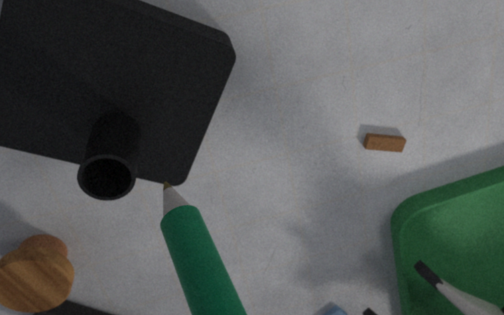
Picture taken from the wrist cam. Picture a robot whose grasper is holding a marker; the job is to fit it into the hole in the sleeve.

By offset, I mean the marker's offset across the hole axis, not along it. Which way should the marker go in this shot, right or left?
It should go left.
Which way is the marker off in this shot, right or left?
It's off to the right.
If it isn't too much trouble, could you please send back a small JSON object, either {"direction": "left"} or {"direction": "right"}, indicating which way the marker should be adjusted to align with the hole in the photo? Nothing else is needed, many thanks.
{"direction": "left"}
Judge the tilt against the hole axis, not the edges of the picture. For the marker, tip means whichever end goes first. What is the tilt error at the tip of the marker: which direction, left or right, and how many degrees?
Left, 17°
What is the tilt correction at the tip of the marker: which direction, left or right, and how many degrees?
Right, 17°
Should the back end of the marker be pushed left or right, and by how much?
Left, 17°
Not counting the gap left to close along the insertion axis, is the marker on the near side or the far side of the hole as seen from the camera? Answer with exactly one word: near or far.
near
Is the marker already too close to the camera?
Yes
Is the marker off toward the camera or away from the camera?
toward the camera
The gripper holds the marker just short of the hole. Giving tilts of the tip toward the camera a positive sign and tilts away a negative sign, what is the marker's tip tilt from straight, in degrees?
+6°
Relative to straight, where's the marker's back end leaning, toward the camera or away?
It's leaning away from the camera.
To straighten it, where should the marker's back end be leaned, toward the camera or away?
It should be leaned toward the camera.
